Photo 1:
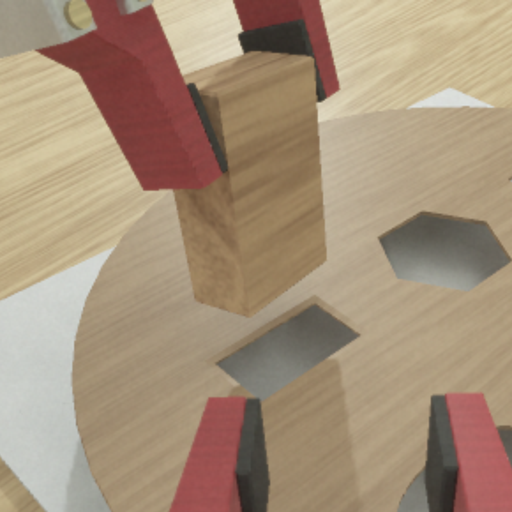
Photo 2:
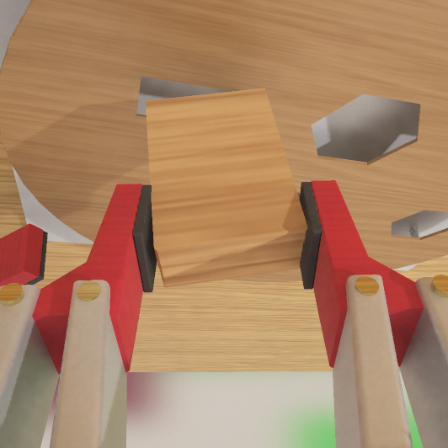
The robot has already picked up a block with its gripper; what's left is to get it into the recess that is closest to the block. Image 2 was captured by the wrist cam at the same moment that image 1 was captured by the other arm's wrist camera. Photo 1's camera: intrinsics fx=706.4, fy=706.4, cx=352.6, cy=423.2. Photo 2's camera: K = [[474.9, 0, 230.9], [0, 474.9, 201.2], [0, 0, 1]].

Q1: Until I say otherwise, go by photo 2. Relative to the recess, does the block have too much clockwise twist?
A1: No.

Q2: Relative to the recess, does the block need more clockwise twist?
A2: Yes.

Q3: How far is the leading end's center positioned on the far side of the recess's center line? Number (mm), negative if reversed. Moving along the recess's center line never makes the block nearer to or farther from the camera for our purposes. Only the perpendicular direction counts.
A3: -12

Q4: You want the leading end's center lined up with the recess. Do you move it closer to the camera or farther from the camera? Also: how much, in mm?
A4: 12 mm farther

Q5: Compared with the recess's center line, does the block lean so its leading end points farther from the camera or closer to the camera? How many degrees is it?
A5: 8.7 degrees farther
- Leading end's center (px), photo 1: (264, 281)
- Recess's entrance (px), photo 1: (289, 346)
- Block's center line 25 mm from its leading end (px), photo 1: (252, 195)
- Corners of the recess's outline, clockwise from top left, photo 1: (214, 361), (314, 300), (361, 333), (260, 399)
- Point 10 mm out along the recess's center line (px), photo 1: (287, 320)
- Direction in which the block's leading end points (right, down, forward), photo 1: [0.04, 0.78, 0.63]
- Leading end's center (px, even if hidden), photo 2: (207, 116)
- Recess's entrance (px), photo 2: (192, 106)
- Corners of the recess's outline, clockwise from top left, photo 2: (141, 77), (251, 95), (237, 131), (136, 117)
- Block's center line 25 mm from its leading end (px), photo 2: (217, 173)
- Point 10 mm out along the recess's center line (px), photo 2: (192, 128)
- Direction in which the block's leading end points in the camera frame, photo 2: [-0.15, -0.77, 0.62]
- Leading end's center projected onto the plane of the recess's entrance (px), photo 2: (207, 83)
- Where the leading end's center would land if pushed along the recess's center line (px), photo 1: (267, 320)

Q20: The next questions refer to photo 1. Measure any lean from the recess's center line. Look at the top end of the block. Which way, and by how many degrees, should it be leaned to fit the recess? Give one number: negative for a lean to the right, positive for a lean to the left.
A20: -1.8°

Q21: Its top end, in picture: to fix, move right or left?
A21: right

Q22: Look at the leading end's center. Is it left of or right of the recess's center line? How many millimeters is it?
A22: 6 mm left
